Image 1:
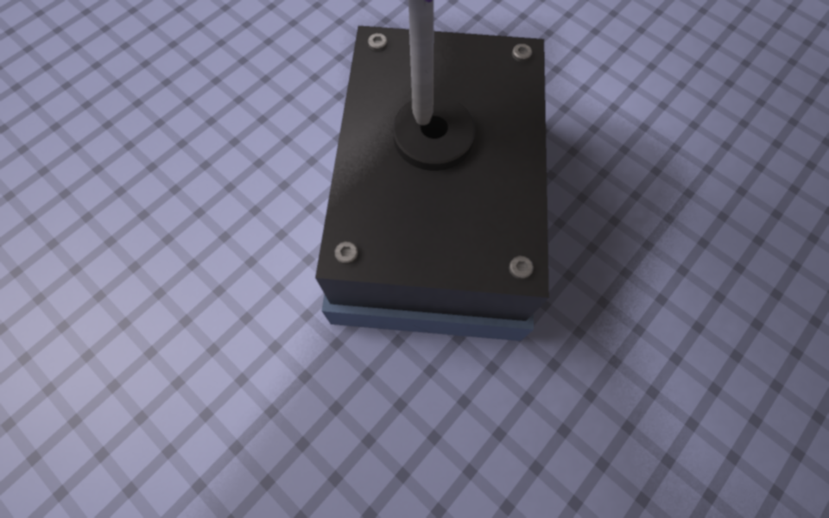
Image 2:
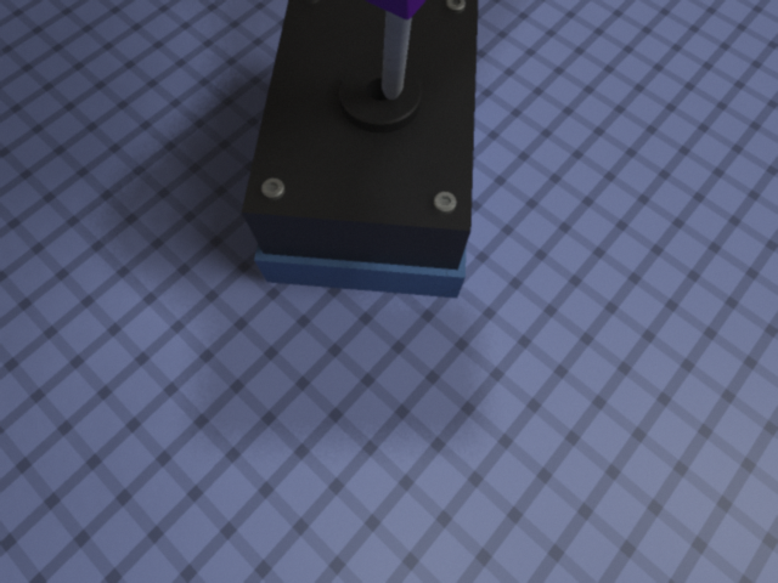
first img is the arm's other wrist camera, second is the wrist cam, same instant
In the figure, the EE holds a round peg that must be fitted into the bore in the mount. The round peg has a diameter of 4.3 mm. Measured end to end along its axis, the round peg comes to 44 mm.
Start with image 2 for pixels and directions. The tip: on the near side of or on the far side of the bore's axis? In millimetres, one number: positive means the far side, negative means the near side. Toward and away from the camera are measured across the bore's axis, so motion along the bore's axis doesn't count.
-1.5
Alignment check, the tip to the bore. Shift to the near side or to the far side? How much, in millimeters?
Far side, 1.5 mm
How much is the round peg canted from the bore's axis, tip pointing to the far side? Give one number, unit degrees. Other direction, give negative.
10.4
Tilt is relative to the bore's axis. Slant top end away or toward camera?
away
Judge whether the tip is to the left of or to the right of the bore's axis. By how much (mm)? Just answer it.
Right, 2.4 mm
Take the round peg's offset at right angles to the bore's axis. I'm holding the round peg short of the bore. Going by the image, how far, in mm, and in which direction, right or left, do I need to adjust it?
2.4 mm, left
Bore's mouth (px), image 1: [434, 127]
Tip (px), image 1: [423, 120]
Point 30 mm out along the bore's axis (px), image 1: [444, 7]
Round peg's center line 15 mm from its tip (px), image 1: [422, 58]
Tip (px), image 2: [391, 93]
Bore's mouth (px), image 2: [380, 89]
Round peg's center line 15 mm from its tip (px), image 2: [395, 46]
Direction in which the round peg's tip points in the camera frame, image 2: [-0.05, 0.19, 0.98]
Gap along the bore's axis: 0.4 mm
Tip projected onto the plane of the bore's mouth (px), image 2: [391, 95]
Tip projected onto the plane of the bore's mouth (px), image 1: [423, 121]
